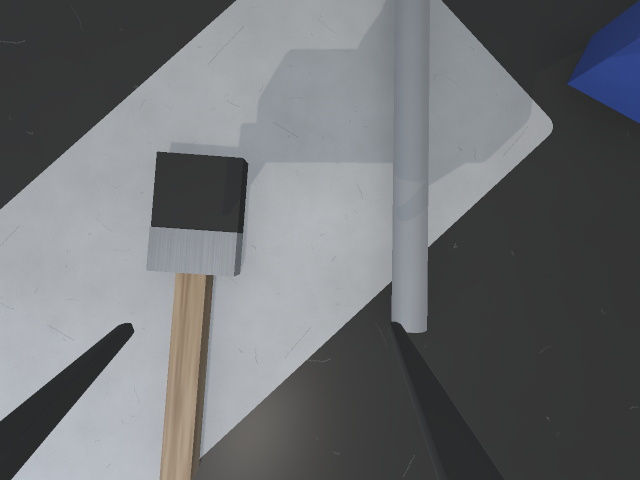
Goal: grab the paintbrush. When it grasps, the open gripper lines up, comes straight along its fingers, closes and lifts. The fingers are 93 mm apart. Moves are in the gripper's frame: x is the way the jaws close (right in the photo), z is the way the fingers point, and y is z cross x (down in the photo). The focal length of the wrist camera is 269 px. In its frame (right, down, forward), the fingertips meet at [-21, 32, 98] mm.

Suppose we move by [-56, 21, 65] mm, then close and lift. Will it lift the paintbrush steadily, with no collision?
Yes

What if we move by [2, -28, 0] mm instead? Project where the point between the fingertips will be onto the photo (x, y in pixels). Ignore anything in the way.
[260, 259]

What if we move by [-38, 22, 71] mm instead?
[225, 275]
